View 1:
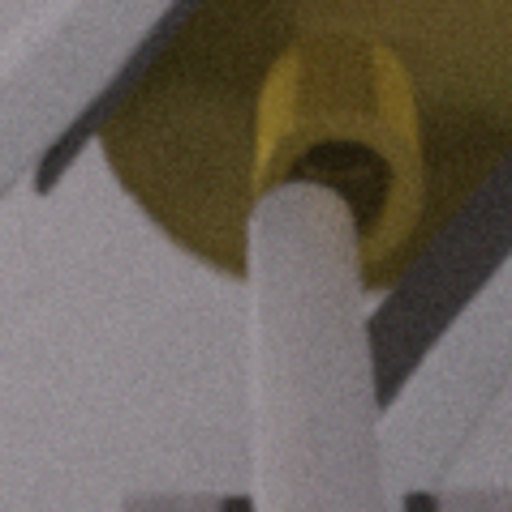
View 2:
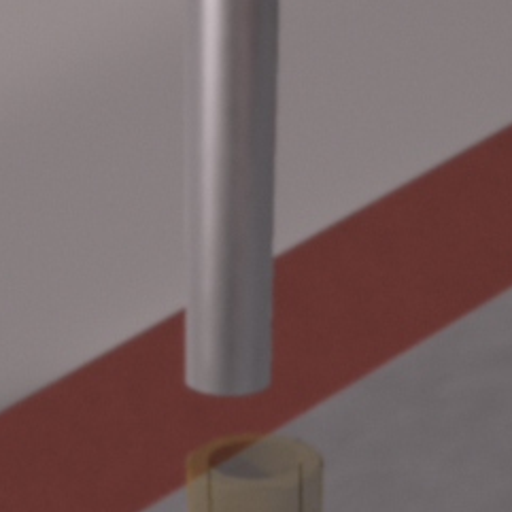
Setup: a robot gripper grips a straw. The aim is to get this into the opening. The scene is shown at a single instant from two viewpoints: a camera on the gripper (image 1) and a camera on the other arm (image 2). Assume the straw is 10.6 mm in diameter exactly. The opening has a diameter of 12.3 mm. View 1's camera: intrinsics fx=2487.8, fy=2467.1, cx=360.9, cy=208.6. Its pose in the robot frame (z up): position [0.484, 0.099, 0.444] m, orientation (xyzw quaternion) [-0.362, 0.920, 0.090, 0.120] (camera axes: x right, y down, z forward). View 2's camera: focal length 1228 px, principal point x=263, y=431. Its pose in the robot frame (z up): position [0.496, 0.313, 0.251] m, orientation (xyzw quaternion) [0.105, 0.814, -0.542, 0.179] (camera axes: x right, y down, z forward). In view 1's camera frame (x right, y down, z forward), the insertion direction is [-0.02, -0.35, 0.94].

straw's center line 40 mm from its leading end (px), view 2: x=231, y=48
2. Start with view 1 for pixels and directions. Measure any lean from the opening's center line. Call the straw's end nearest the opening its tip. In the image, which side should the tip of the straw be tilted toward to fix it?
Right
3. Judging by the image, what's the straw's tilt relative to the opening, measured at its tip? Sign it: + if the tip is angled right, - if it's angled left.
-1.6°
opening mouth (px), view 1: x=340, y=192
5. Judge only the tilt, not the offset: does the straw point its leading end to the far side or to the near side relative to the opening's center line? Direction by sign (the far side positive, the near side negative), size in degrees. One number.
-0.8
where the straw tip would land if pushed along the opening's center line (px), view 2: x=229, y=467
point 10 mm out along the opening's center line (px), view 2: x=253, y=387
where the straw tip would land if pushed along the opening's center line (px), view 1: x=301, y=191
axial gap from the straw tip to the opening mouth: 12.0 mm
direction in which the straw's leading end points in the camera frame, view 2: [-0.02, 0.92, 0.38]
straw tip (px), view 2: x=227, y=380
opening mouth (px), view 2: x=254, y=458
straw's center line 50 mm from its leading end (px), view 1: x=317, y=450
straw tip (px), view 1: x=301, y=231
